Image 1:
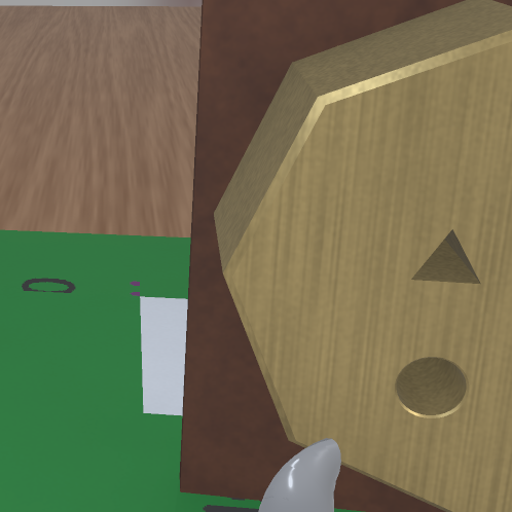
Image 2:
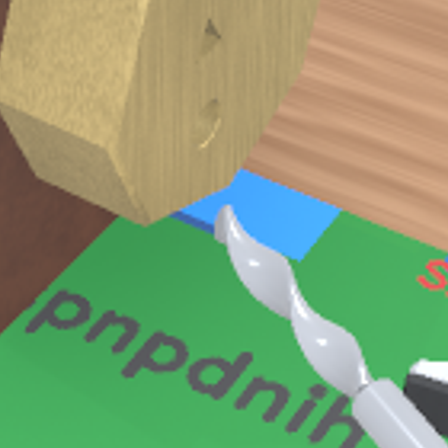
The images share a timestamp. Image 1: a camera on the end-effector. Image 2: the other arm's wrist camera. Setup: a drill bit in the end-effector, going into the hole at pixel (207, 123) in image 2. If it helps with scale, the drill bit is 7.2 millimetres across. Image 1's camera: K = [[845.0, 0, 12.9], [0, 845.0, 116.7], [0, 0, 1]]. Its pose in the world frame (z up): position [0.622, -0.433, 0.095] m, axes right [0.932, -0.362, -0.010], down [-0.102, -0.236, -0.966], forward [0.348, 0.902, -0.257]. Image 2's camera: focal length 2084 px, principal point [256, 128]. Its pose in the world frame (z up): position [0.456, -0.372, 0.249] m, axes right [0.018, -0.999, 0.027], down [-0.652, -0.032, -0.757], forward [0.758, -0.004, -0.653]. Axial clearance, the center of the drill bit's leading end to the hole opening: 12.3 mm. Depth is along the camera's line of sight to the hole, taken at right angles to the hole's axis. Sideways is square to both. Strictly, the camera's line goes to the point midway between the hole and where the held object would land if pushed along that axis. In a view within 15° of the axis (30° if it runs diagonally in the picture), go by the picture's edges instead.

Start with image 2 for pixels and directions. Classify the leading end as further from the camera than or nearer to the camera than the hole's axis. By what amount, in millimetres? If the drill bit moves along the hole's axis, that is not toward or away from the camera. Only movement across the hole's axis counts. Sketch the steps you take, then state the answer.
Image 2: leading end at [223, 222], hole at [207, 123]
Image 1: leading end at [325, 464], hole at [431, 387]
Let g be the gap along the axis, d the offset away from image 2's camera, and s the offset downward in image 2
s ≈ 12.9 mm
In image 2 it looks 8.2 mm out along the axis: 0.91 g + 0.41 d - 0.01 s = 8.2
In image 1 it looks 3.5 mm out along the axis: 0.57 g + 0.8 d + 0.19 s = 3.5
Solving: g = 12.6 mm, d = -7.7 mm
=> nearer, 7.7 mm
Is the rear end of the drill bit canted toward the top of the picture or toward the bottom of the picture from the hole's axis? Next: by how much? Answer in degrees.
down, 19°
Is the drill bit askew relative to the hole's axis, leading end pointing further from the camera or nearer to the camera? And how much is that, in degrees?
further, 19°
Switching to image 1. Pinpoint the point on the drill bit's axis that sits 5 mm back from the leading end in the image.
[310, 488]
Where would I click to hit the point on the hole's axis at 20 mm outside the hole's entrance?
[491, 499]
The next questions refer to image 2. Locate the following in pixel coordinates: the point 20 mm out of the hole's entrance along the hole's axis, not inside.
[317, 171]
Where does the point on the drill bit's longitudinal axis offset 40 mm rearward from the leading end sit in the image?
[369, 394]
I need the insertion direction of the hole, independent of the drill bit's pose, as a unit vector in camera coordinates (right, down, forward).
[-0.85, -0.36, 0.39]
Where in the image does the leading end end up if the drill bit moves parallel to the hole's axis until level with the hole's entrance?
[155, 192]
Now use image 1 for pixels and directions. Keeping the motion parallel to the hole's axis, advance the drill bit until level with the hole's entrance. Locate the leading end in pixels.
[307, 402]
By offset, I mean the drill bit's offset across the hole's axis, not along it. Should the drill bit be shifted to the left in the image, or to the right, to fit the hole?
It should be shifted to the right.
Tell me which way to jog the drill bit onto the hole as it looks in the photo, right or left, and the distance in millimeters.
Right, 14.6 millimeters
